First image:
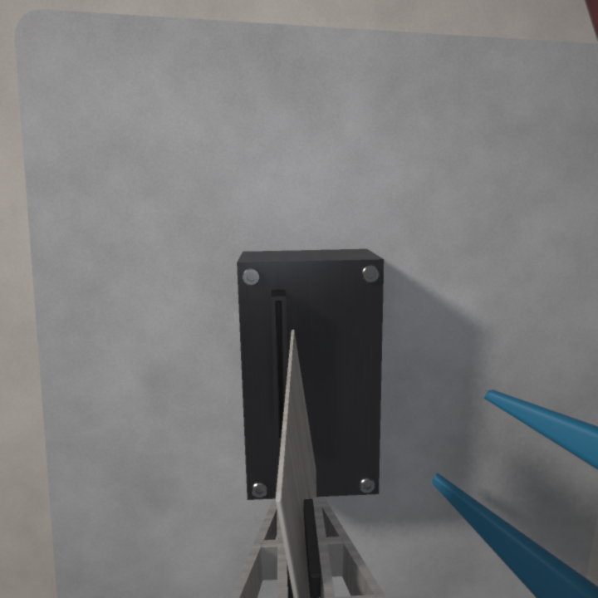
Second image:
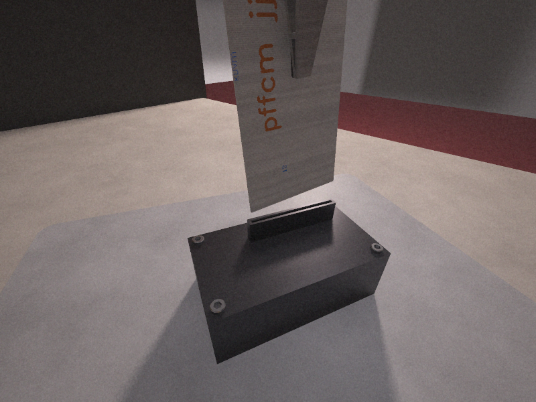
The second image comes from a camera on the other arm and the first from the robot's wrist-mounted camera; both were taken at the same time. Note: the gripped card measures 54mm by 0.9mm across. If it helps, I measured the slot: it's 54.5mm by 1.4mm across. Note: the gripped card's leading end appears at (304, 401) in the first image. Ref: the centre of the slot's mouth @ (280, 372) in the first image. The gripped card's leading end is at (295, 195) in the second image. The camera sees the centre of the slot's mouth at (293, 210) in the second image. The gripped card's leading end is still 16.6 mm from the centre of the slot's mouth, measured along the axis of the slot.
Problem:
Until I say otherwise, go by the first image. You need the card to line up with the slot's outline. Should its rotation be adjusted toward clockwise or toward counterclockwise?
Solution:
It should be adjusted toward clockwise.

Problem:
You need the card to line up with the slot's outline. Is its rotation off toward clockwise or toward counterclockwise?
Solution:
It's off toward counterclockwise.

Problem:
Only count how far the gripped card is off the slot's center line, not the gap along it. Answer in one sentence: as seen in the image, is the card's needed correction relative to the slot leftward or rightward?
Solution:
Its needed correction is leftward.

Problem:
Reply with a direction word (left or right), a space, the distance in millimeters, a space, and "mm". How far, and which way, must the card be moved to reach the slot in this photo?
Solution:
left 7.7 mm

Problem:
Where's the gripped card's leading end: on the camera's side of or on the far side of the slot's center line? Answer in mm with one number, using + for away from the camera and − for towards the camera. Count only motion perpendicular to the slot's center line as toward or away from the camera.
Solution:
5.5

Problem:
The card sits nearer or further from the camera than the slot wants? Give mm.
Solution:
Further, 5.5 mm.

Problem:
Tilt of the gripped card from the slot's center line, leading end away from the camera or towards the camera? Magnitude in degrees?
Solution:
4° towards

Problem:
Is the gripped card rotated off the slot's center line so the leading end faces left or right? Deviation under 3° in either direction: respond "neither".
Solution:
Right

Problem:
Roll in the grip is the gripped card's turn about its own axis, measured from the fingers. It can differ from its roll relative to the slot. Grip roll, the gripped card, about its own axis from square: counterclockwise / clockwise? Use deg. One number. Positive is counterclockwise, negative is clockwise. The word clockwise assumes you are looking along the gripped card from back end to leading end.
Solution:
8
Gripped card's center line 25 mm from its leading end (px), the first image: (303, 441)
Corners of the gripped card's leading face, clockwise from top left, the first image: (292, 333), (294, 333), (315, 464), (312, 465)
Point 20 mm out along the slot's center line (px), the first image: (281, 393)
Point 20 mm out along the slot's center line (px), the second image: (296, 181)
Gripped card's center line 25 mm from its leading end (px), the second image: (294, 150)
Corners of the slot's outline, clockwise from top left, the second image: (252, 220), (329, 200), (330, 202), (253, 221)
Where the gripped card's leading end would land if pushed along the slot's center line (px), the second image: (293, 220)
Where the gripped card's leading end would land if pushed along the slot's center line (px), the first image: (301, 383)

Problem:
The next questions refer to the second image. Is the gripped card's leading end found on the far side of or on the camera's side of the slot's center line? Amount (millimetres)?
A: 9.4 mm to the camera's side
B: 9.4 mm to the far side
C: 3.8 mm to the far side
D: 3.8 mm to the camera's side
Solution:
A

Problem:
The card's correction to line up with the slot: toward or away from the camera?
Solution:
Away

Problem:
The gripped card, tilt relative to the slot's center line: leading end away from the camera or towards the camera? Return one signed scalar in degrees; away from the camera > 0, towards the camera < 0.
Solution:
-1

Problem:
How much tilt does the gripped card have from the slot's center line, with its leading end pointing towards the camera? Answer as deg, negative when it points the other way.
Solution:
1
